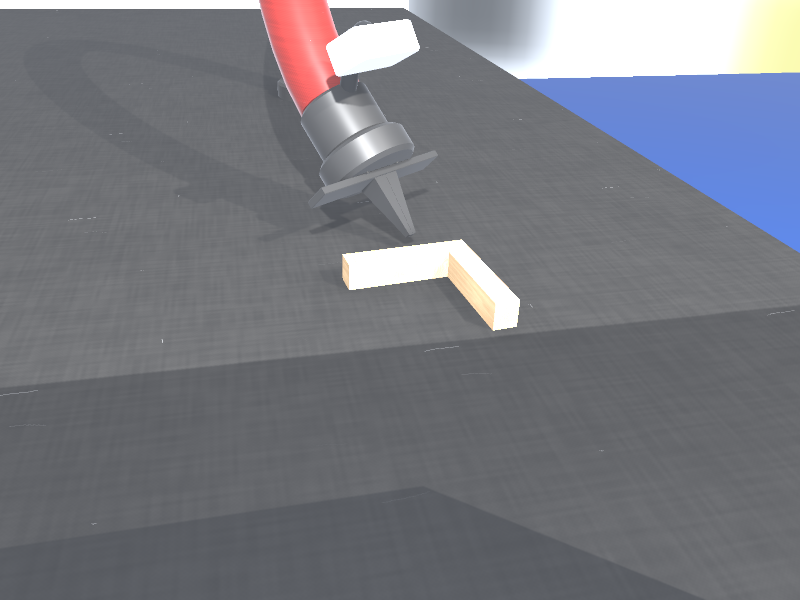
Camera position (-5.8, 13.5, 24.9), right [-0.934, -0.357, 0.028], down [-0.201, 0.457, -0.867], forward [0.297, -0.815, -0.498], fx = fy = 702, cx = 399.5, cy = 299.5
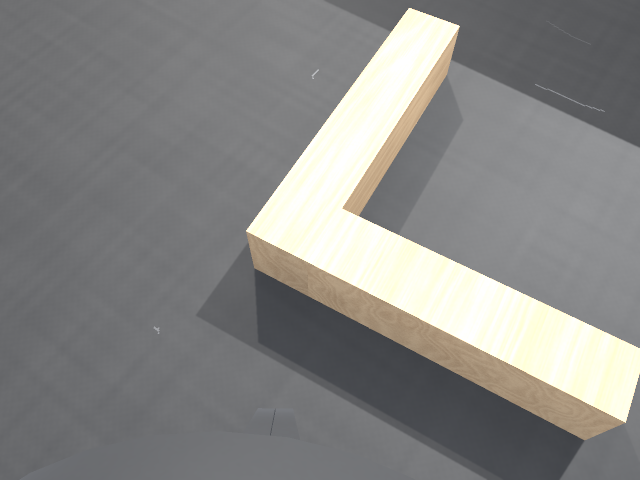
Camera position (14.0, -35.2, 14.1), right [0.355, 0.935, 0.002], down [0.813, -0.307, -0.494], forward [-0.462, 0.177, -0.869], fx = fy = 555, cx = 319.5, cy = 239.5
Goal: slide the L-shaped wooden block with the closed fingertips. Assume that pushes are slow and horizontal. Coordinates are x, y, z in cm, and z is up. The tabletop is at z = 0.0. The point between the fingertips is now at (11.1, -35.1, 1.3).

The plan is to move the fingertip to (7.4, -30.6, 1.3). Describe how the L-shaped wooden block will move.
It slides along with almost no turn.

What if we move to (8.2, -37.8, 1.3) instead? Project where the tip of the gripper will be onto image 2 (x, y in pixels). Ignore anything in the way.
(132, 341)
